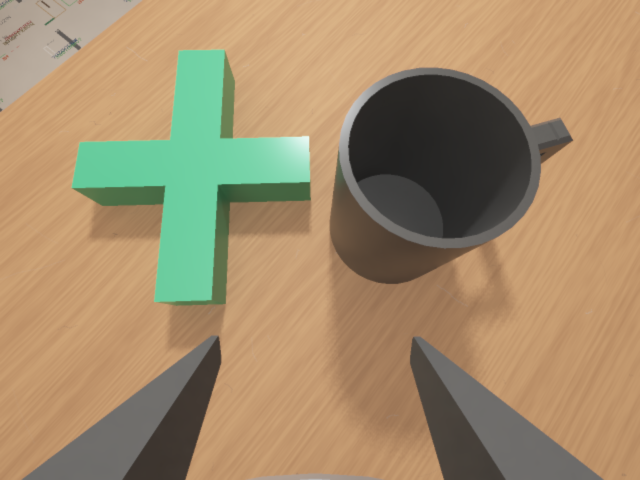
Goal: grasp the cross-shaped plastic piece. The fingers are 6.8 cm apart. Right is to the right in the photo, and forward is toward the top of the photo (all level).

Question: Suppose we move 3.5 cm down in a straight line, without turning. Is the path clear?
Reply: Yes
